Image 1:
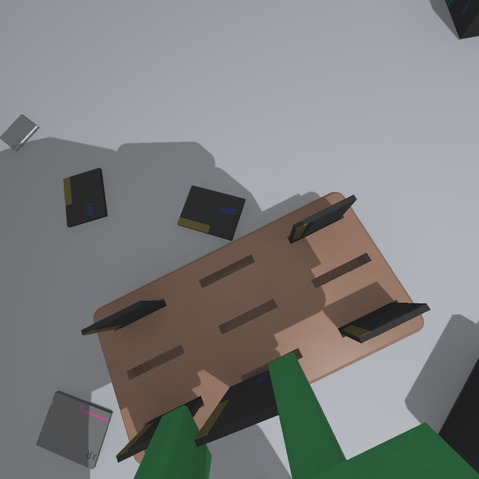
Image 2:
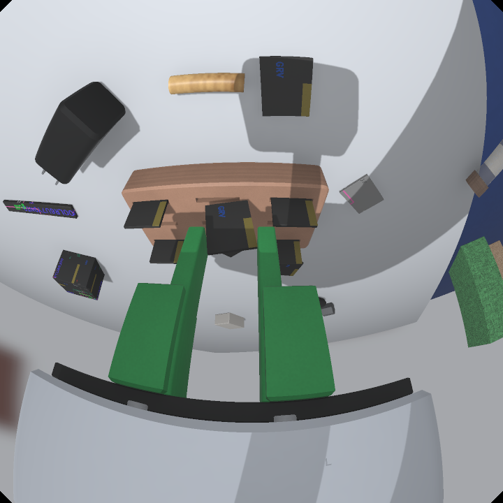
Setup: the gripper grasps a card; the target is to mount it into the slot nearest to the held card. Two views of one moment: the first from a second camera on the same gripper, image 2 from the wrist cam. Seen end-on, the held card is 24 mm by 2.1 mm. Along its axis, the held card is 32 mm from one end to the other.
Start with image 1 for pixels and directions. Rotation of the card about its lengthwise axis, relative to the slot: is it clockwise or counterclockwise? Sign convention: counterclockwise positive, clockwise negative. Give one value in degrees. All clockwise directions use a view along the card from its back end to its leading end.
0
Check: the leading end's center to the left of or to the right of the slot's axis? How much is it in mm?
5 mm left
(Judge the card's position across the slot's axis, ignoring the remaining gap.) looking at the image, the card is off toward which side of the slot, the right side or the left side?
the left side
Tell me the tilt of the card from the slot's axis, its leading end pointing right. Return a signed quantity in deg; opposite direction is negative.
8
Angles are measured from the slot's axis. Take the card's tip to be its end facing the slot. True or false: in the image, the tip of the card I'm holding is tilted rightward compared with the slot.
True
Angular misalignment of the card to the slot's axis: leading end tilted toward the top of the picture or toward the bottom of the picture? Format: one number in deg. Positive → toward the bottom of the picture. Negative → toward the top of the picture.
-5
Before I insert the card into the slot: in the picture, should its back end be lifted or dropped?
Lifted
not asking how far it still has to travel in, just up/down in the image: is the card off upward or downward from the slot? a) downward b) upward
a
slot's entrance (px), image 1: x=271, y=367
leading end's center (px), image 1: x=258, y=377
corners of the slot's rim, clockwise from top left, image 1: x=239, y=376, x=298, y=347, x=303, y=357, x=244, y=386
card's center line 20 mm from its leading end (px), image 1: x=246, y=403
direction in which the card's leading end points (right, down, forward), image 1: [0.26, 0.13, 0.96]
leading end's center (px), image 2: x=226, y=203
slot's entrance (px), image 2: x=217, y=199
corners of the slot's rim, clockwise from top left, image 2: x=195, y=198, x=239, y=197, x=239, y=201, x=196, y=202
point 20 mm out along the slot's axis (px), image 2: x=213, y=226
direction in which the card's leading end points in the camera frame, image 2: [-0.16, -0.83, 0.53]
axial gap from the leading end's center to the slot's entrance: 4 mm
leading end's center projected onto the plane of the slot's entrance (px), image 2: x=226, y=199
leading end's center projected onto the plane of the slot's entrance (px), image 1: x=259, y=374
